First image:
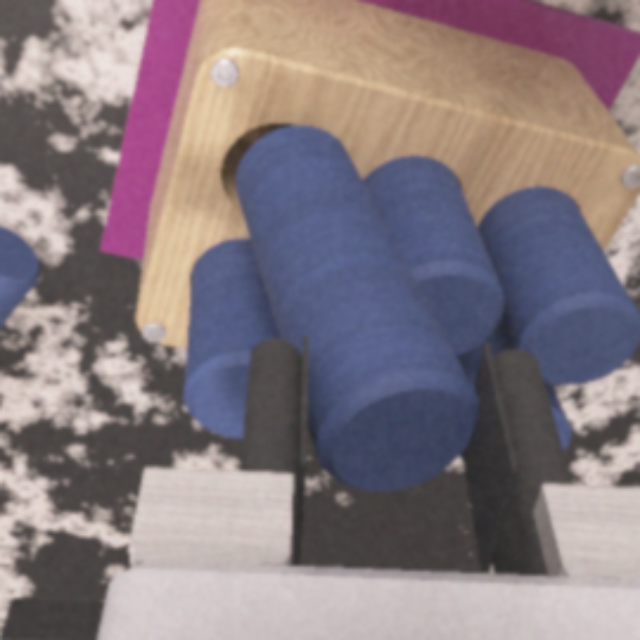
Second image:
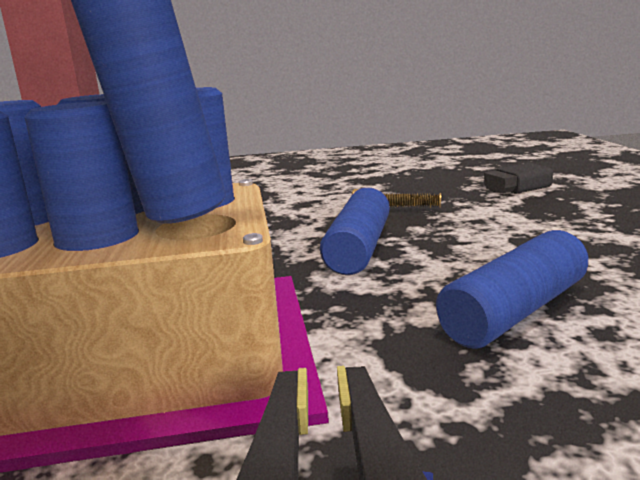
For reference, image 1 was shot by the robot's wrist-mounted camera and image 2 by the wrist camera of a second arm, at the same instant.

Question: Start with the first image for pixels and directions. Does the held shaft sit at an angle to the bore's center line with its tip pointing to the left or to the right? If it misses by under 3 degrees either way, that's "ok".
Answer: left
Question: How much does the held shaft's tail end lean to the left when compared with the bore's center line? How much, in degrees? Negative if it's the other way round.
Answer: -8.9
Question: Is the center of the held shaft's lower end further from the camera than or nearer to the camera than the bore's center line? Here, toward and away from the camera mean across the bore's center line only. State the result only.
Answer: nearer
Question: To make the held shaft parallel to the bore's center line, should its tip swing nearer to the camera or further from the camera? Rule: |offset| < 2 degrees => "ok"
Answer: ok
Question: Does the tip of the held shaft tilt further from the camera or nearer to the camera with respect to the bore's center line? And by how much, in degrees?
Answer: 1.0 degrees nearer
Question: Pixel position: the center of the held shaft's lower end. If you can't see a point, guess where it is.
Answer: (292, 174)
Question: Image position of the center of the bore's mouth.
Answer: (278, 174)
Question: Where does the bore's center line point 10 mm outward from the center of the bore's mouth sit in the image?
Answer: (280, 197)
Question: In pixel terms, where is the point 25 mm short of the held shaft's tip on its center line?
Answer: (318, 237)
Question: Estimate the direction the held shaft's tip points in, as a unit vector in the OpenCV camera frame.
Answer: [-0.21, -0.59, 0.78]
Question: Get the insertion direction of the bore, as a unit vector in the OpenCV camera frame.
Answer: [-0.06, -0.60, 0.80]
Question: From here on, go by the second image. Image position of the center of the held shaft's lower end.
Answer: (188, 209)
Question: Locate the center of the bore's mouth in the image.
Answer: (196, 226)
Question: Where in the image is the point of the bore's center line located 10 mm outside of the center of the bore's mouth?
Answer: (192, 197)
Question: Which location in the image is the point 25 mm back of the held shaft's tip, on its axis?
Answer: (164, 134)
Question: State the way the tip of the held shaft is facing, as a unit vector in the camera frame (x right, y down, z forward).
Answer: [0.20, 0.90, 0.39]
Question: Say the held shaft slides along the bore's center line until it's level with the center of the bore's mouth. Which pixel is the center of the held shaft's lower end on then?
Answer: (191, 231)
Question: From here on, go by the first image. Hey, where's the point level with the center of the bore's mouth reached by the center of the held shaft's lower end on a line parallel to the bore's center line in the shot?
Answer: (290, 157)
